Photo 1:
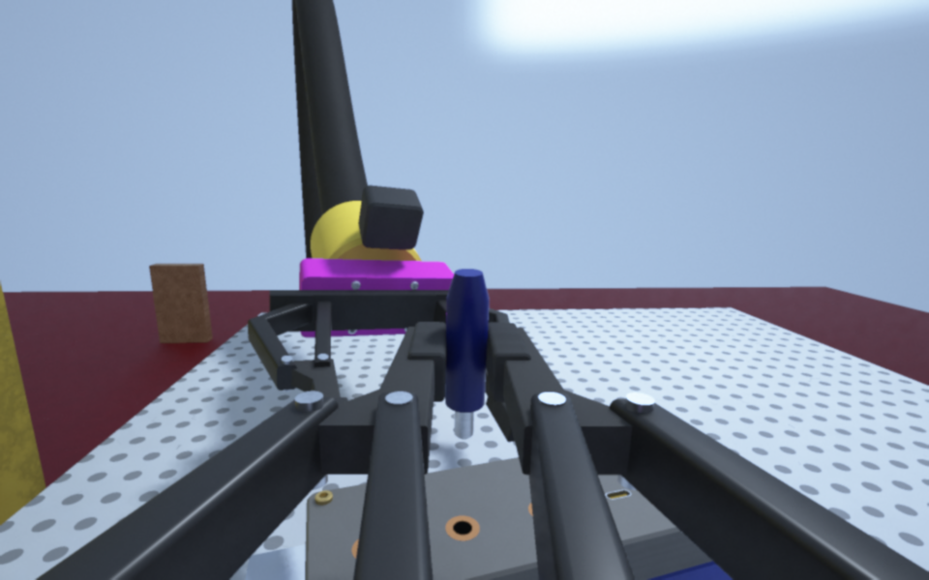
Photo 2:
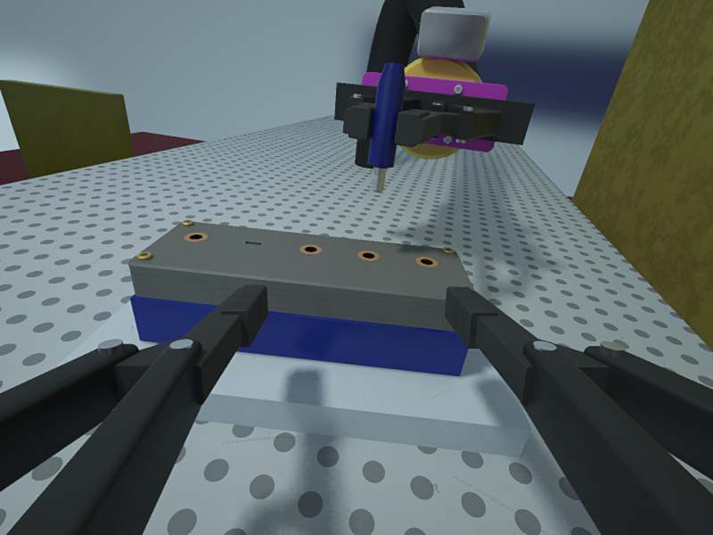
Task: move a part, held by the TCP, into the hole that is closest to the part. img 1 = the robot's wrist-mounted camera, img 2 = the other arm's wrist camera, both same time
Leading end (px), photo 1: [463, 435]
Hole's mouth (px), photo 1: [462, 527]
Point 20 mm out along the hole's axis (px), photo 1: [463, 469]
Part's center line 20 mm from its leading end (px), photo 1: [465, 372]
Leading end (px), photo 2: [376, 191]
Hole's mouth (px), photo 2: [368, 255]
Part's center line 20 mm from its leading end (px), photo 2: [383, 142]
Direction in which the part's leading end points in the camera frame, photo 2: [-0.11, 0.92, 0.37]
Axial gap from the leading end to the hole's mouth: 31 mm
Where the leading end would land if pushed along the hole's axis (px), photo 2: [368, 255]
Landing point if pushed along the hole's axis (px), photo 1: [462, 527]

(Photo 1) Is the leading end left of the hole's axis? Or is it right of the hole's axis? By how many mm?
0 mm

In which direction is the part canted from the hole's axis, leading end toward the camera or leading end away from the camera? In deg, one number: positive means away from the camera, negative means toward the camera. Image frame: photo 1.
5.6

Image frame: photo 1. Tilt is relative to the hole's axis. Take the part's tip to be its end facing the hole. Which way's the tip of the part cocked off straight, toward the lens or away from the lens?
Away

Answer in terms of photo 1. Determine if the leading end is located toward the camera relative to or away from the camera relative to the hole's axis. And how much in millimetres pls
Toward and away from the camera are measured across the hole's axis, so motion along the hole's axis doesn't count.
0 mm
